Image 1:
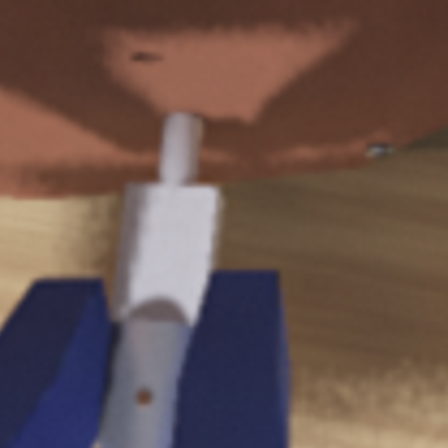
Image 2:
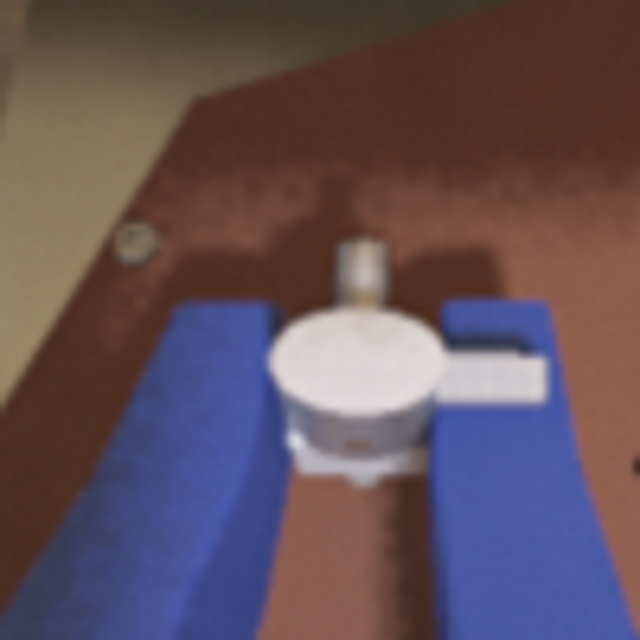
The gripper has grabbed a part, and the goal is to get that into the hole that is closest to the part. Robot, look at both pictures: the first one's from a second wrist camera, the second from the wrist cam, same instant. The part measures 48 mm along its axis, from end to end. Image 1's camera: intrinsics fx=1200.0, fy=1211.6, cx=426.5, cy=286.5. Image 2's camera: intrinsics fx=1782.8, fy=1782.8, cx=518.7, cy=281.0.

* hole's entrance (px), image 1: (186, 117)
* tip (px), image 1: (184, 119)
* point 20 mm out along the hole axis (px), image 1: (188, 285)
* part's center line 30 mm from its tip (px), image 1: (155, 370)
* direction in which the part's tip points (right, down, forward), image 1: [0.06, -0.97, 0.24]
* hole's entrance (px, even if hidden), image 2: (365, 448)
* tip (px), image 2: (363, 461)
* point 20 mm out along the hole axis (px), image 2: (341, 377)
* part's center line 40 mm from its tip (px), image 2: (360, 382)
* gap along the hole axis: 1 mm
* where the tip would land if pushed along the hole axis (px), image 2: (363, 463)
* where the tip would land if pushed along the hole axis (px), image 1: (184, 114)

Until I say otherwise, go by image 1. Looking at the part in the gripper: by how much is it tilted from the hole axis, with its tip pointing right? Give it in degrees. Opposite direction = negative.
7.0

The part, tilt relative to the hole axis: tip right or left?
right

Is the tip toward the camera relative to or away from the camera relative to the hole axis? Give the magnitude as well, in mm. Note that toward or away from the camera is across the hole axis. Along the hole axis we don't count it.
toward, 1 mm

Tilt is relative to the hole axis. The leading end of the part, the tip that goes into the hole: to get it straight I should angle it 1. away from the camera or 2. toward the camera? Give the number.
2

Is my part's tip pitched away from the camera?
Yes.

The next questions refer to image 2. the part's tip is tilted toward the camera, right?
no

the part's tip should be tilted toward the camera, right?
yes
